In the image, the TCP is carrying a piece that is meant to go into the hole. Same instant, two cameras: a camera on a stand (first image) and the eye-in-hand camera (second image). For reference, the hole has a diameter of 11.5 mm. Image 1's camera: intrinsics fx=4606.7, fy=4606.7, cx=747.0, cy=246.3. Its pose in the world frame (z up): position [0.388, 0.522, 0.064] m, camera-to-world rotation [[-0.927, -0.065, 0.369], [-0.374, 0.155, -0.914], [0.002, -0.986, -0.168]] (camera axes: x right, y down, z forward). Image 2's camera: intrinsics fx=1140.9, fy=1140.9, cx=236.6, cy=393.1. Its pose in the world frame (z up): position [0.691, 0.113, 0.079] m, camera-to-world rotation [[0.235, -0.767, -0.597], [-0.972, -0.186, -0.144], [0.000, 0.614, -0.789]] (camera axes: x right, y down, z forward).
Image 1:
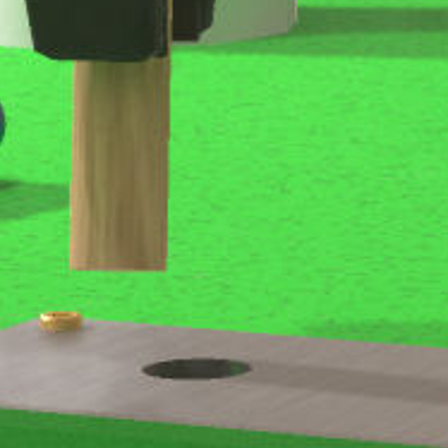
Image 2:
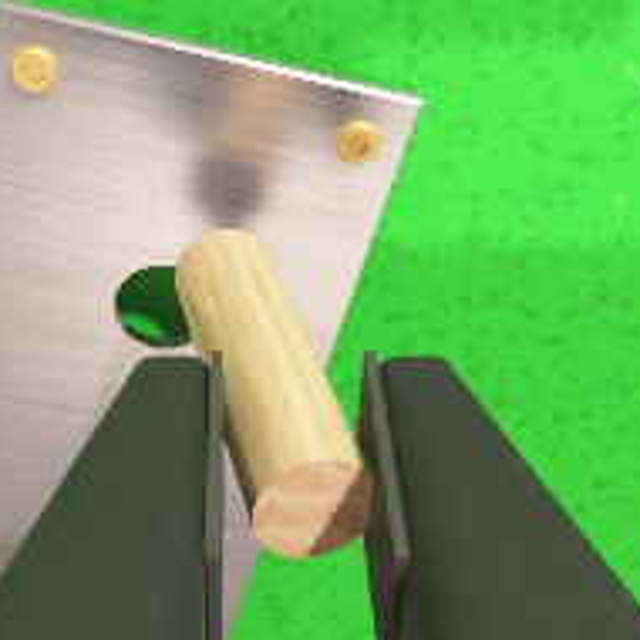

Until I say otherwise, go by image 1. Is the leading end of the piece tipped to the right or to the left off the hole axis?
Left

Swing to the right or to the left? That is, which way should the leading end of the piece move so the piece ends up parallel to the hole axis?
Right

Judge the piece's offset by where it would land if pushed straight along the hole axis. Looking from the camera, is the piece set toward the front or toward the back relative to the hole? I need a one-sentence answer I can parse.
It is set toward the back.

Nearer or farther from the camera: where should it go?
nearer

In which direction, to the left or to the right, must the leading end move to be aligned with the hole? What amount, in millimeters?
8.0 mm right

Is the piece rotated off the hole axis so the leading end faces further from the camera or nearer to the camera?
Nearer

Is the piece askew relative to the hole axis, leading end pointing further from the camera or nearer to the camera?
Nearer
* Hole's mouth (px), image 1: (196, 369)
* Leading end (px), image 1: (118, 270)
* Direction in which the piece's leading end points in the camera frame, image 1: [-0.02, 1.00, -0.04]
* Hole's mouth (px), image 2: (163, 308)
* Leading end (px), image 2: (223, 273)
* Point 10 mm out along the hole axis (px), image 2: (158, 359)
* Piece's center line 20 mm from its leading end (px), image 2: (267, 385)
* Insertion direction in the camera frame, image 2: [0.00, -0.61, 0.79]
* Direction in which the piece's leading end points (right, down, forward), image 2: [-0.21, -0.59, 0.78]
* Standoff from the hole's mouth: 9.0 mm
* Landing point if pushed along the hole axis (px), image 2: (224, 229)
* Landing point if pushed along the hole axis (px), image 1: (119, 353)
